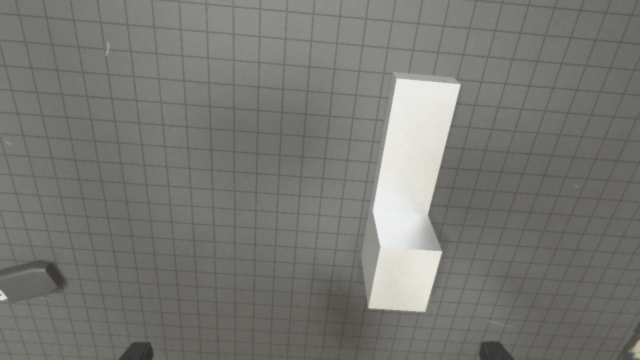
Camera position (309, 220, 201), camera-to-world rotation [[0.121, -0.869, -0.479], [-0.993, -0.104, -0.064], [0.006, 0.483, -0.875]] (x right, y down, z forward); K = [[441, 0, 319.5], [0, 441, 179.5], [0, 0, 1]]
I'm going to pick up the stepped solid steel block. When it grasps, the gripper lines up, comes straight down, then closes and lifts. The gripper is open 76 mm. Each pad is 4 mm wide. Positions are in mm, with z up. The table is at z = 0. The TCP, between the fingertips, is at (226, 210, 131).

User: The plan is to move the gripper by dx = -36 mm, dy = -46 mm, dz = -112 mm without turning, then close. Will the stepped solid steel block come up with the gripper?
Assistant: Yes.
